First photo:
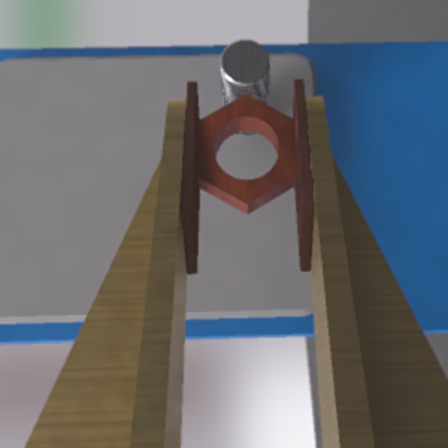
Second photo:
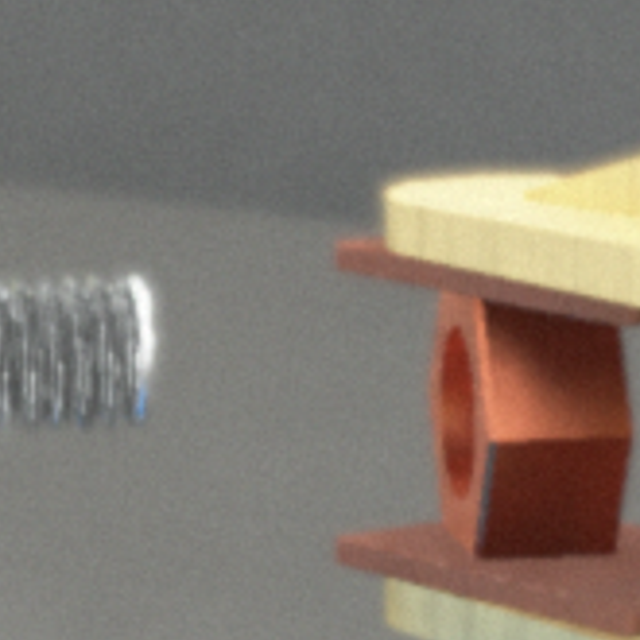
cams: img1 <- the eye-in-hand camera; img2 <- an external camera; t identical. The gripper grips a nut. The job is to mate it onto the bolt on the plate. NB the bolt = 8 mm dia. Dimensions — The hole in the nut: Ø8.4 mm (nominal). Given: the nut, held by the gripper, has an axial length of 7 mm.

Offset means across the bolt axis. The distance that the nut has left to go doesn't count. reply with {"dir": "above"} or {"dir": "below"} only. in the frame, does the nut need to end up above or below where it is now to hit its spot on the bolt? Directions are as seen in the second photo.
{"dir": "above"}

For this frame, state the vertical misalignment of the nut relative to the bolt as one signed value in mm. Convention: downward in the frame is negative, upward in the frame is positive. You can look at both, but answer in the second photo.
-3 mm

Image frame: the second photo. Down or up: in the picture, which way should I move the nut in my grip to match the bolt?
up

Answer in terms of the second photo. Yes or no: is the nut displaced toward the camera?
Yes
